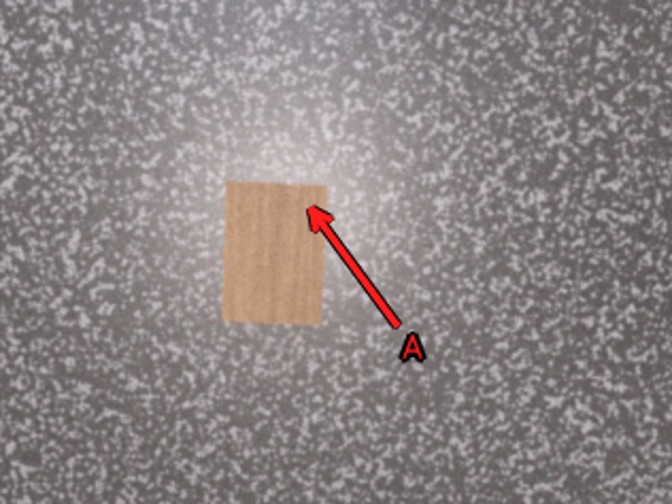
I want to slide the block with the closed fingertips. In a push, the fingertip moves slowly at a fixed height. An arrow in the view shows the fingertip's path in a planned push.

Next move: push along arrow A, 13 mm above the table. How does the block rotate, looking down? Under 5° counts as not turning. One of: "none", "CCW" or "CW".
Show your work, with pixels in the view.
The push goes from (396, 324) to (312, 210).
In the view, it goes mostly up.
The center of mass is at (274, 252).
The push's line passes right of the center of mass.
Pushing up, right of the center of mass, turns it counterclockwise.
Answer: CCW
